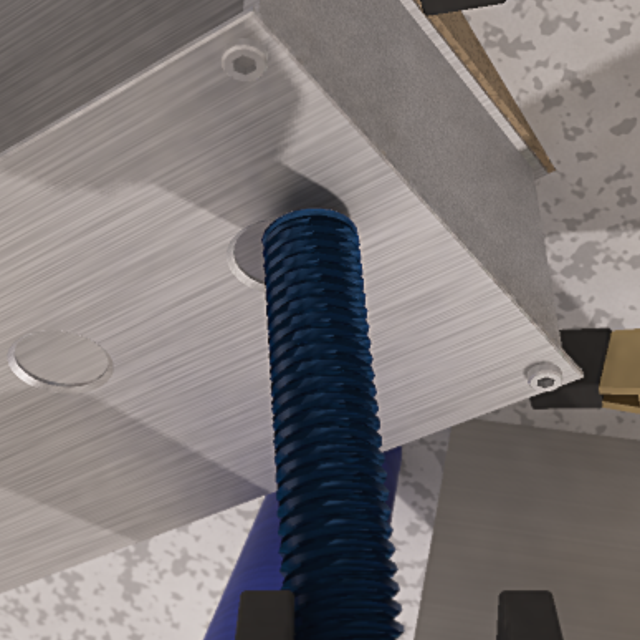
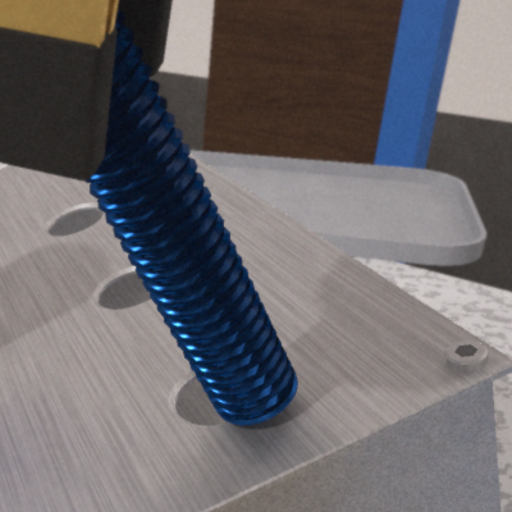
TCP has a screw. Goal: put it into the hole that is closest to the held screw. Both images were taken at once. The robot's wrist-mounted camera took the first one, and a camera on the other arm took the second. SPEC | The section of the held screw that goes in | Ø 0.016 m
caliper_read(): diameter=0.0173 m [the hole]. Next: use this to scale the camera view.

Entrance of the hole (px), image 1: [284, 258]
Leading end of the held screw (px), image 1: [310, 234]
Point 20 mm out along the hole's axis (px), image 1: [279, 354]
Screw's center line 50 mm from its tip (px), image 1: [335, 537]
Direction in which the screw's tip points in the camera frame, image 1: [-0.09, -0.79, 0.60]
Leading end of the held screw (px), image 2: [256, 394]
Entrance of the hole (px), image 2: [218, 391]
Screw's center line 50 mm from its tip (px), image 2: [134, 161]
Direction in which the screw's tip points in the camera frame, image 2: [0.47, 0.71, 0.53]
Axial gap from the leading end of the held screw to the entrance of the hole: 2.4 mm
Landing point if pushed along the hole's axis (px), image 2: [259, 404]
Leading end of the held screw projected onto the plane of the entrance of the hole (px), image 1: [310, 223]
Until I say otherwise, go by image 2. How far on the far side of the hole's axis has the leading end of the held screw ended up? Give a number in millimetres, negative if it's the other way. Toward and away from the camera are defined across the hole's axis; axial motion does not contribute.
-7.1
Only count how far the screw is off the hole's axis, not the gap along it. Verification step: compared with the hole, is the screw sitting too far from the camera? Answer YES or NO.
NO
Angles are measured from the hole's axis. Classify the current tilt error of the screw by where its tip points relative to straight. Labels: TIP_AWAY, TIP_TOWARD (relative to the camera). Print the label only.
TIP_AWAY
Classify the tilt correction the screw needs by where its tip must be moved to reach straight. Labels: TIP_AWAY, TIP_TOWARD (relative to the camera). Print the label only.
TIP_TOWARD
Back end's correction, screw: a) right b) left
a
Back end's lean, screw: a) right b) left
b
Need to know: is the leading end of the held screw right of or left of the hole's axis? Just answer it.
Right
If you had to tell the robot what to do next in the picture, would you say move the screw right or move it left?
I'd say move it left.
